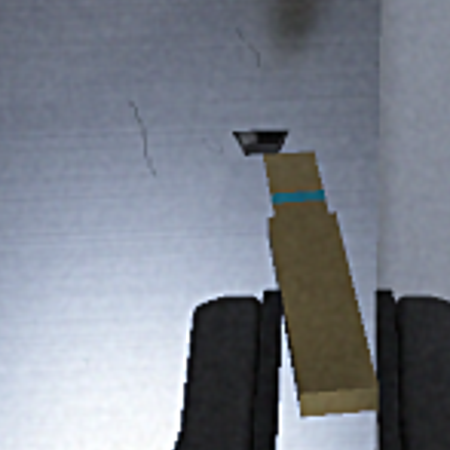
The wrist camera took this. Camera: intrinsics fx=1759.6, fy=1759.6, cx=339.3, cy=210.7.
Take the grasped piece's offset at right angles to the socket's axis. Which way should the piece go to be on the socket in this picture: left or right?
left
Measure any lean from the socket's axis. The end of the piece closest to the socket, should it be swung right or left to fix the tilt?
It should be swung right.
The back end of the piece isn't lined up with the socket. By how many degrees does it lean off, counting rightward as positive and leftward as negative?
+4°
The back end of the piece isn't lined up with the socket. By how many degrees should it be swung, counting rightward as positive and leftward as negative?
-4°
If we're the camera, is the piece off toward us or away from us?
toward us
